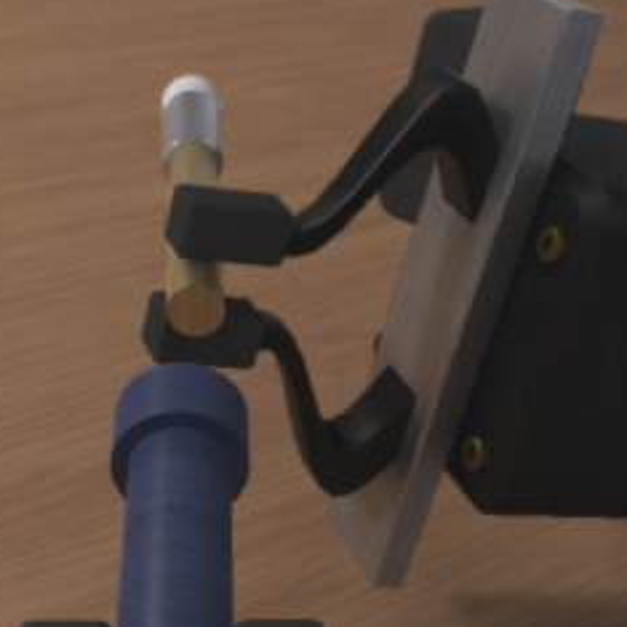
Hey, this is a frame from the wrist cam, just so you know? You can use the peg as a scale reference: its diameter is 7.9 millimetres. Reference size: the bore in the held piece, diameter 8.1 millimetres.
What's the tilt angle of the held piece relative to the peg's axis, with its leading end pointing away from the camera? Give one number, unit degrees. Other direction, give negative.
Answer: -5

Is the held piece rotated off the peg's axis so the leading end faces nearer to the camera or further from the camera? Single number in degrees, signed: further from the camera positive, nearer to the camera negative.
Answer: -5

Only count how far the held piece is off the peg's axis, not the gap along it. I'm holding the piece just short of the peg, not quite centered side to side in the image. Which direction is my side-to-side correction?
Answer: Rightward.

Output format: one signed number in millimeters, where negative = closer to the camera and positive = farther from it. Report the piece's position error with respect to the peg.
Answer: -2

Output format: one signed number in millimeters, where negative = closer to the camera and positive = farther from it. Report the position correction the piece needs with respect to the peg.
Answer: 2

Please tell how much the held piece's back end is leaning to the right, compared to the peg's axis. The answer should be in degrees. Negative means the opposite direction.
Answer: -1

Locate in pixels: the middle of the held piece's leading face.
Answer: (181, 415)

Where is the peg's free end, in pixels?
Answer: (195, 310)

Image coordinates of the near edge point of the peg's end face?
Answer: (195, 284)

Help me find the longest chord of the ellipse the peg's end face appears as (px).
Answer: 58 px

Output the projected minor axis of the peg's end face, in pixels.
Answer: 51 px

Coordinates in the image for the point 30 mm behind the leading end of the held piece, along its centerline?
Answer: (175, 600)

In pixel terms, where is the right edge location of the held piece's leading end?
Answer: (248, 415)

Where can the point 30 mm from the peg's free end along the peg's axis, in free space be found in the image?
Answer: (198, 429)

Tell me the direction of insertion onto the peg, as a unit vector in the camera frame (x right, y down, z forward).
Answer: [-0.01, -0.52, 0.85]

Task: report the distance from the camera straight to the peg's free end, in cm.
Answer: 18.5 cm

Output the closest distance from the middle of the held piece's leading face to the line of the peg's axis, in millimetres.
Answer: 3 mm
